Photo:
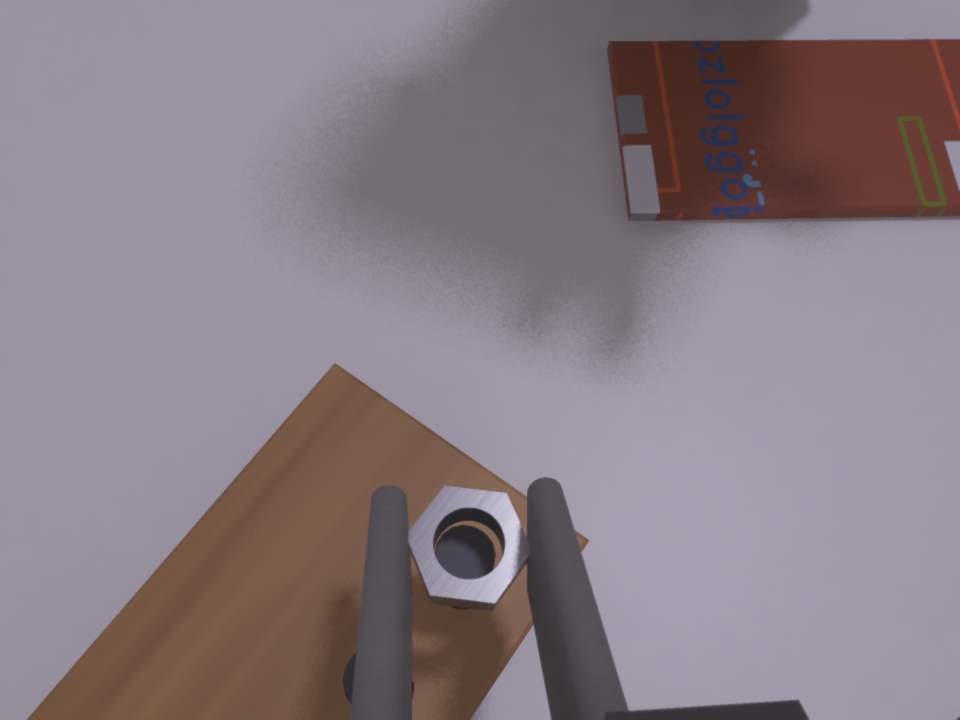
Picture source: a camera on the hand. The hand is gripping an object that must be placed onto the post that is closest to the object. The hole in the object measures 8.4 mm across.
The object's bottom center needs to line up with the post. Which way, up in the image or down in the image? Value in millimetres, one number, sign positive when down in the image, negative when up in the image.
-0.6
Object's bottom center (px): (468, 554)
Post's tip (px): (464, 554)
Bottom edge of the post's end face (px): (464, 585)
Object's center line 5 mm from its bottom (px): (468, 546)
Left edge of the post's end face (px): (434, 554)
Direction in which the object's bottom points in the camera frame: [-0.03, 0.40, 0.91]
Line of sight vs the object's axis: 11.4°
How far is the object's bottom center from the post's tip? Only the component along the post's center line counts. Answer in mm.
Can't tell exactly when looking along the axis: probably 0 to 7 mm. A look from the side would settle it.
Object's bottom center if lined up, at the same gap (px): (465, 549)
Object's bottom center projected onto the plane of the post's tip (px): (467, 559)
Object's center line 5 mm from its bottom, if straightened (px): (468, 546)
